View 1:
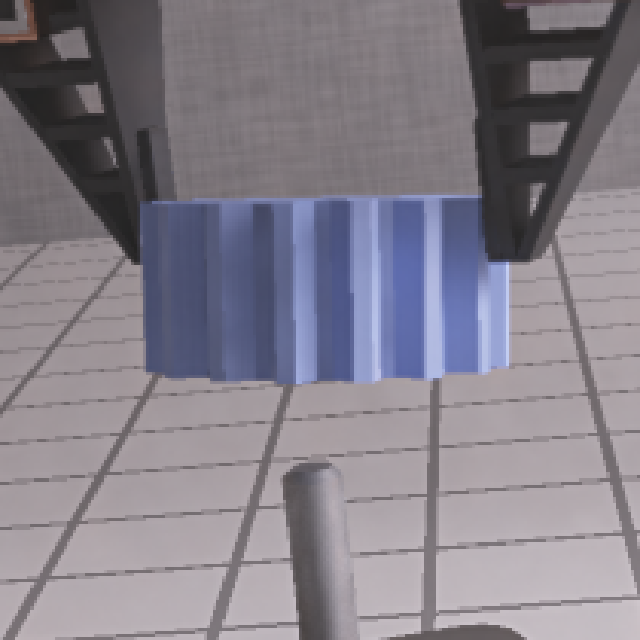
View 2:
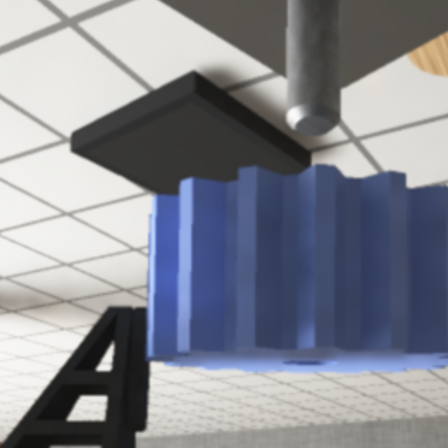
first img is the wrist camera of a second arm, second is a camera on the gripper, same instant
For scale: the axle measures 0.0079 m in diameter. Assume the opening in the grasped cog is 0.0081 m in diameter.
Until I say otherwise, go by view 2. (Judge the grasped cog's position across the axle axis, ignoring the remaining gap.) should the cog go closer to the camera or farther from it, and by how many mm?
closer to the camera, 5.6 mm
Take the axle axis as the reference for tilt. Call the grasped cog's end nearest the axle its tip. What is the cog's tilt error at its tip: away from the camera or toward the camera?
The tip is off by 9° toward the camera.
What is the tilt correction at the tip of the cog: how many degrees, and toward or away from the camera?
9° away from the camera
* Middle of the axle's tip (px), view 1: [311, 467]
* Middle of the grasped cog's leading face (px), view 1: [326, 366]
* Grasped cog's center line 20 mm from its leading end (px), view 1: [324, 208]
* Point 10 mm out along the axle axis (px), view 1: [303, 391]
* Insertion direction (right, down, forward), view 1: [0.10, 0.95, 0.31]
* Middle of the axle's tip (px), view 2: [313, 126]
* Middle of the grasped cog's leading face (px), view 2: [310, 219]
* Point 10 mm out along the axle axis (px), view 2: [313, 190]
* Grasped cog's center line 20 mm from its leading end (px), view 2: [310, 354]
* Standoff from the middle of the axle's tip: 11.9 mm
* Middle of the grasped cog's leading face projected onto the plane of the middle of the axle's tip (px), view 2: [310, 146]
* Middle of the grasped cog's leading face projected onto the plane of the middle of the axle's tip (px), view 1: [335, 455]
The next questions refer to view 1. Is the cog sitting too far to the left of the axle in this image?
No
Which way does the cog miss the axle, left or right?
right
